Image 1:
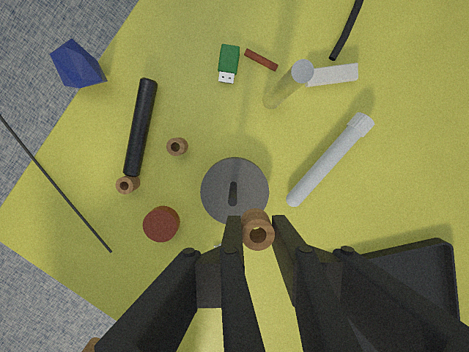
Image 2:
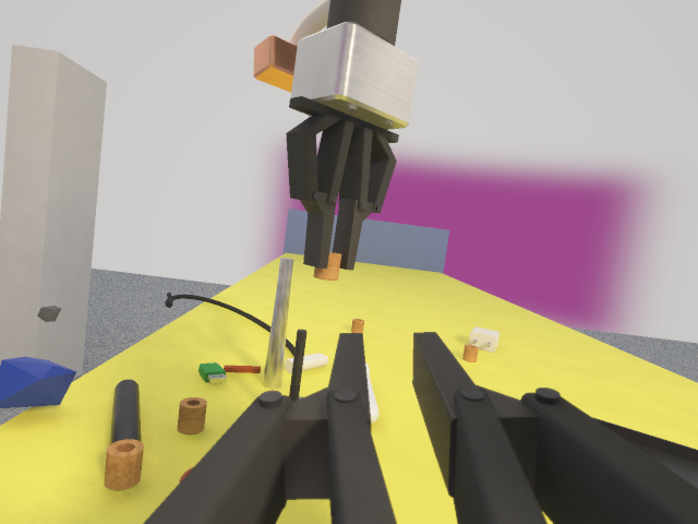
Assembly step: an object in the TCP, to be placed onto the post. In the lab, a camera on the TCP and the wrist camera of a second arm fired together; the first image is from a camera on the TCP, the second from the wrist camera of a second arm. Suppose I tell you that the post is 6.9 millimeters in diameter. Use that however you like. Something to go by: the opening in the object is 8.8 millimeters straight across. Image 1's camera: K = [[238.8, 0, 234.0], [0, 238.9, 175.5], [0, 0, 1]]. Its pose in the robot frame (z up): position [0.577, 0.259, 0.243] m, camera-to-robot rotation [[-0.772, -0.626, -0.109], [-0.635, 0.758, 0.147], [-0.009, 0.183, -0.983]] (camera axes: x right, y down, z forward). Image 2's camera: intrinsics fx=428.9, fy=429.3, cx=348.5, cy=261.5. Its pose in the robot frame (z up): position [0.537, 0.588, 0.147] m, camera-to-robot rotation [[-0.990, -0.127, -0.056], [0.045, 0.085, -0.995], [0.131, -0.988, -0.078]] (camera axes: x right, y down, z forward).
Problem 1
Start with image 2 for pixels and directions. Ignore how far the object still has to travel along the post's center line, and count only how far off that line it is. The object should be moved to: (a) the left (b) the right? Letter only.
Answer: a

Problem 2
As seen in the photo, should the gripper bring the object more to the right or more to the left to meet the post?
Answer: It should bring it more to the left.

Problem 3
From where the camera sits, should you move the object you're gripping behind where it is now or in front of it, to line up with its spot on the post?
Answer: In front

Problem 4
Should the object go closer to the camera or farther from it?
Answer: Closer
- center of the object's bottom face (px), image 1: (254, 222)
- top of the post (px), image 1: (232, 202)
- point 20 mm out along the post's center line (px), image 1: (232, 210)
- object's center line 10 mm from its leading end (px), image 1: (256, 228)
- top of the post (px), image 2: (302, 330)
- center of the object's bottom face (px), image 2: (325, 278)
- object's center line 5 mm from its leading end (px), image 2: (326, 271)
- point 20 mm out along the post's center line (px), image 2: (305, 301)
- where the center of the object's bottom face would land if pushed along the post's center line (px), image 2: (319, 329)
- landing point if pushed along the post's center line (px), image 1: (251, 203)
